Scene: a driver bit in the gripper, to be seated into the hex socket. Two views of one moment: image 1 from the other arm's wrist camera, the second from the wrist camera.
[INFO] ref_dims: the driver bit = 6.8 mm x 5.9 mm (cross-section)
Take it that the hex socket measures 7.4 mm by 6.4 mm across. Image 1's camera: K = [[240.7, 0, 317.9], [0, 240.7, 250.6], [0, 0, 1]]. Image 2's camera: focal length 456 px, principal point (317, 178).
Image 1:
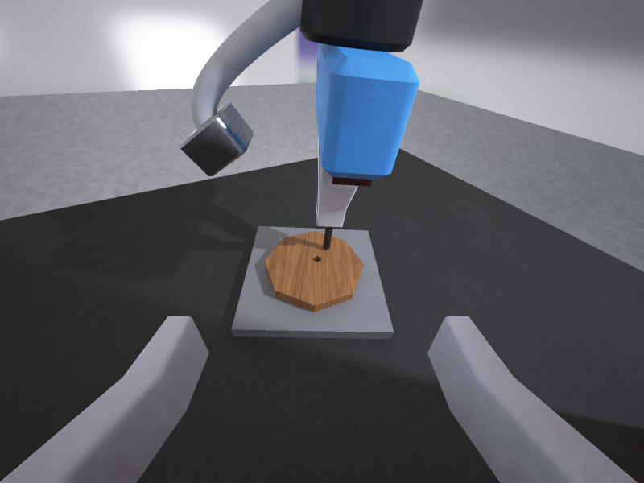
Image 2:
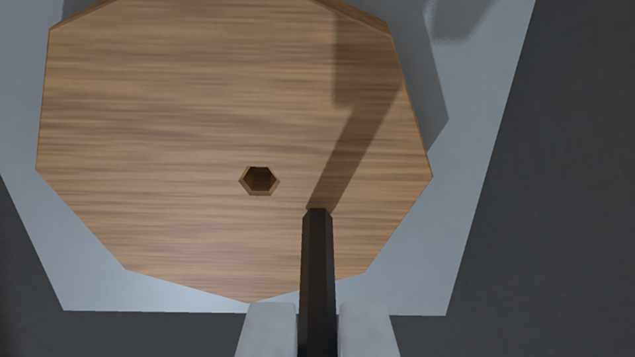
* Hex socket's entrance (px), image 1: (316, 258)
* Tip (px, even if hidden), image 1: (326, 247)
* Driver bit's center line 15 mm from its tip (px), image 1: (328, 235)
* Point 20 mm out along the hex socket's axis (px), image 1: (318, 241)
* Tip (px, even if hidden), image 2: (317, 216)
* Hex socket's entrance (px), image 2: (259, 181)
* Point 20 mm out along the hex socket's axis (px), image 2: (247, 245)
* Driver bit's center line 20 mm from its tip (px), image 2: (317, 286)
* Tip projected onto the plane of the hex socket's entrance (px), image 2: (317, 213)
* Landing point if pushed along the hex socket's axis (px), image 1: (326, 248)
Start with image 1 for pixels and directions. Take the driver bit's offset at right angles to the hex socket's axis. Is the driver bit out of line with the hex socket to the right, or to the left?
right
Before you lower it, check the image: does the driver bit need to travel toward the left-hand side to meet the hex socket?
Yes
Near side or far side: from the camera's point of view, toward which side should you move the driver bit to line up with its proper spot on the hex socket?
Near side
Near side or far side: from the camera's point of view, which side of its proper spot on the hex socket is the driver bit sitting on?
Far side
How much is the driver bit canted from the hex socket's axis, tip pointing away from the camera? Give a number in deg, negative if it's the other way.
0
